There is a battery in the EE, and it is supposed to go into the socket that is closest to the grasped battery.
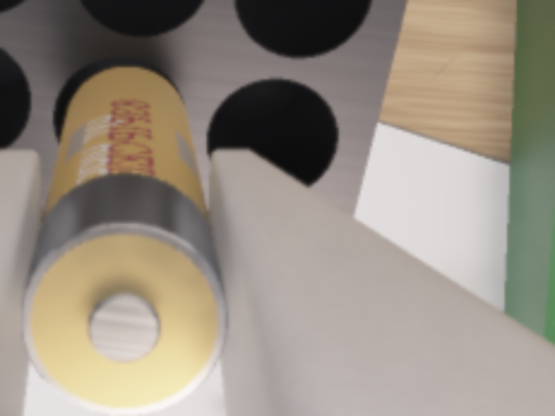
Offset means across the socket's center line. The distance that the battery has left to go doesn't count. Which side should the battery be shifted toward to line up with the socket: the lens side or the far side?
the far side
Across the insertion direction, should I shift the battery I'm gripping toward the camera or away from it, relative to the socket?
I should shift it away from the camera.
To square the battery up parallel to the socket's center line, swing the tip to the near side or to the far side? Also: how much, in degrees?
7.9° to the near side
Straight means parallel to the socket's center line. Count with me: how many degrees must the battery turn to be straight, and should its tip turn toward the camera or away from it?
7.9 degrees, toward the camera.
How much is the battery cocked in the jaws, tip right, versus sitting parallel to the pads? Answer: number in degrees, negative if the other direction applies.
0.3
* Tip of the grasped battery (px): x=127, y=126
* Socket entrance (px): x=119, y=120
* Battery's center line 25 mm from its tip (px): x=126, y=178
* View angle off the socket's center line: 23.0°
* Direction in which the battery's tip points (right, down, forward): [0.01, -0.21, 0.98]
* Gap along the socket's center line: 4.8 mm
